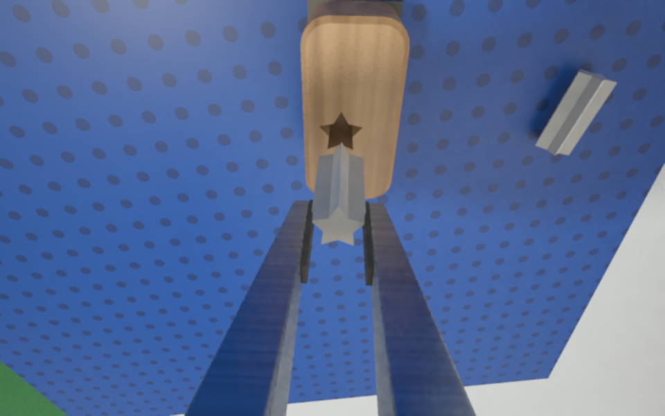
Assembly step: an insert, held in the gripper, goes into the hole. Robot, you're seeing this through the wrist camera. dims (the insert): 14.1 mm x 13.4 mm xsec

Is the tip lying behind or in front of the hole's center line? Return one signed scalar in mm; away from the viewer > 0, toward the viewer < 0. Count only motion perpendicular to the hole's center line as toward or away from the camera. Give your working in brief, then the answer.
Tip at (340, 162), hole at (340, 133)
Gap along the axis ≈ 11.1 mm
Pushed straight in, it lands at (341, 146)
Its miss has a component of 12.9 px away from the viewer
Scale that way ≈ 2.66 px/mm
Offset = 12.9 / 2.66 = 4.8 mm
Answer: 4.8
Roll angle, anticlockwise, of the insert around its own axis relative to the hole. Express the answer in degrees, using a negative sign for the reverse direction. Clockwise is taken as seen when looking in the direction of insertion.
0
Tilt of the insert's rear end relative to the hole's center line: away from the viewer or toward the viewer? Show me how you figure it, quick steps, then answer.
If it were straight, the insert would be seen about 31° from end-on
It's seen about 33° from end-on
Its rear end leans 33 - 31 = 2° away from the viewer, so its tip points toward the viewer
Answer: Away
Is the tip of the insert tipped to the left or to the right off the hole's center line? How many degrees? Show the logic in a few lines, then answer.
Tip at (340, 162)
30 mm back along its center line: (338, 225)
If it were straight, that would be at (339, 223)
The difference has a component of 0.9 px to the left
At about 3.89 px/mm, that's 0.9 / 3.89 = 0.2 mm
Its rear end leans asin(0.2 / 30) = 0° that way
Answer: 0°
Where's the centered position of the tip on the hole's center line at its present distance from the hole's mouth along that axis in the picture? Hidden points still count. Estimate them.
(340, 149)
